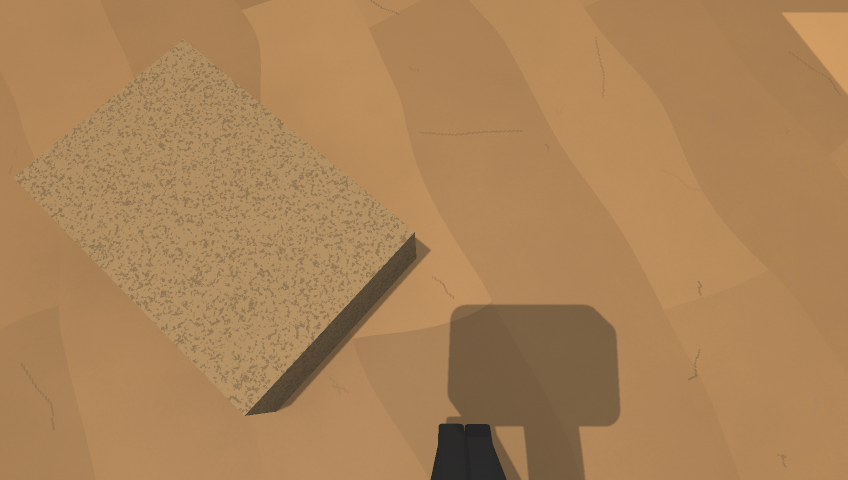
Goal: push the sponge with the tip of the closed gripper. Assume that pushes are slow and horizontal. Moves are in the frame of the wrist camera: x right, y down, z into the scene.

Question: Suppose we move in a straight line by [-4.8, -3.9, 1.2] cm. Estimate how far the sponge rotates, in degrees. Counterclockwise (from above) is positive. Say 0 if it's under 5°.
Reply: 0
